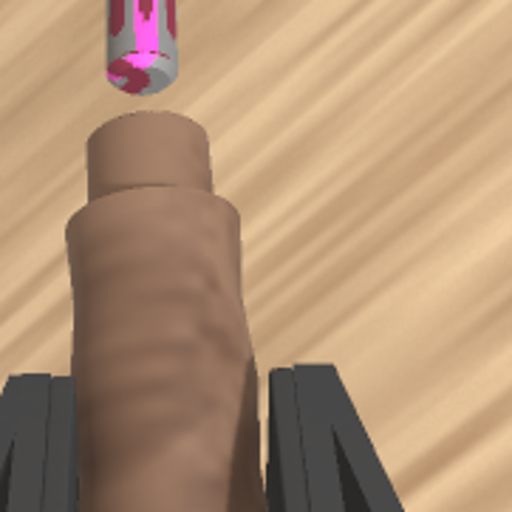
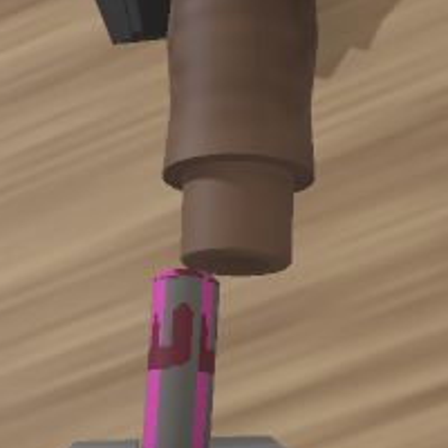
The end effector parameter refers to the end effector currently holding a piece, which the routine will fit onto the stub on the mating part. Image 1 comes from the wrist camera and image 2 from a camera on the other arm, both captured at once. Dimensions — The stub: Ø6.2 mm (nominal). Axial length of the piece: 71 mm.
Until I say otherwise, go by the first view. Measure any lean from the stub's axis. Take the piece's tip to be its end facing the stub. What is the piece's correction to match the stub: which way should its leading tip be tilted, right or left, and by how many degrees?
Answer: Right, 3 degrees
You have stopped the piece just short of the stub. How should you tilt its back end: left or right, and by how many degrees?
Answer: Left, 3°
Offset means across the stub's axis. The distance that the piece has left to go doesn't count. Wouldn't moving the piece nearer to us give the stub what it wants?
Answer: Yes
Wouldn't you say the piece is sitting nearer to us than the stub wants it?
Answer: No
